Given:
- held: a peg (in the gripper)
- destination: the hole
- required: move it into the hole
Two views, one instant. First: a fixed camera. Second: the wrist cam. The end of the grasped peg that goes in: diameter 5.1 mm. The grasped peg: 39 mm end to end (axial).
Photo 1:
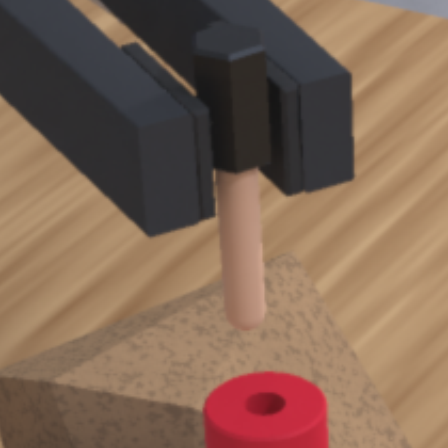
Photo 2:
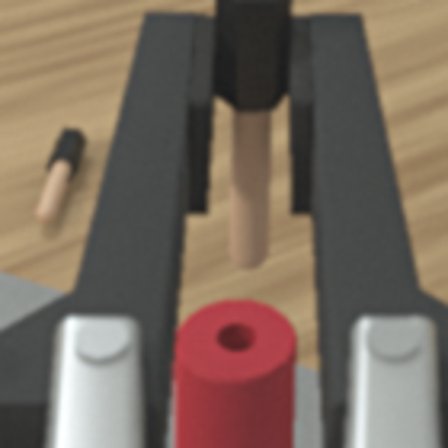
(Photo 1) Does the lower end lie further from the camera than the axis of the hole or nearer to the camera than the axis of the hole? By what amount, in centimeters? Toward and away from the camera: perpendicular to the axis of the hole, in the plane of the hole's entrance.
further, 0.04 cm
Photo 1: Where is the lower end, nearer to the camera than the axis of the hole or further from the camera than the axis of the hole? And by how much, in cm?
further, 0.04 cm
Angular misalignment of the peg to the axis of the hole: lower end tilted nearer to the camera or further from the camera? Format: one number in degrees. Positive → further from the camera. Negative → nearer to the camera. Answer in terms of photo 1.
0.0
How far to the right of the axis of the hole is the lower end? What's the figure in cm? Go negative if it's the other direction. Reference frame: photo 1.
-0.18
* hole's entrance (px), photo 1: (264, 403)
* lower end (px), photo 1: (246, 327)
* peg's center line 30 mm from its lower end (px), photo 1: (232, 109)
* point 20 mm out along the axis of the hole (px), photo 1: (257, 267)
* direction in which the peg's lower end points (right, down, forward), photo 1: [0.04, 0.80, 0.59]
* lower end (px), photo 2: (249, 265)
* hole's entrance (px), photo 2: (236, 337)
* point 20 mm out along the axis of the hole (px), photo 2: (239, 199)
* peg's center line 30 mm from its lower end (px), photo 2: (253, 49)
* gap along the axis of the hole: 1.13 cm
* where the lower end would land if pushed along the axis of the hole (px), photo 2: (247, 343)
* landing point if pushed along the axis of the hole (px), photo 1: (250, 402)
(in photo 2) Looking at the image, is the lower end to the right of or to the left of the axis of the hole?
right
